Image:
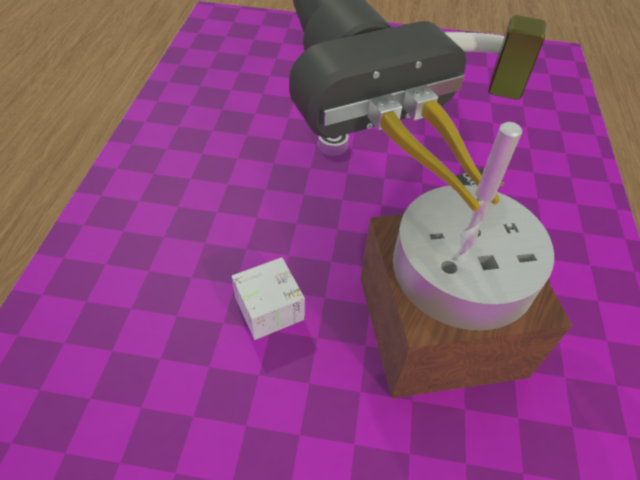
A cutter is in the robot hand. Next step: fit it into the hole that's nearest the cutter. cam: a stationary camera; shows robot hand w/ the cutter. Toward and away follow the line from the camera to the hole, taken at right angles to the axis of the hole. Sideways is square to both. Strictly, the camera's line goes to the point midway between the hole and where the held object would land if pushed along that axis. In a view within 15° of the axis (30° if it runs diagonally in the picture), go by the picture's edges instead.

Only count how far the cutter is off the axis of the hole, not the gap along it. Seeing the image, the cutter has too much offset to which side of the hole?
The right
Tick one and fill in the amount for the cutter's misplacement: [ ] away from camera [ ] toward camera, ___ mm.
Away from camera, 5.5 mm
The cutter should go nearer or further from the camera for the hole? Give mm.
Nearer, 5.5 mm.
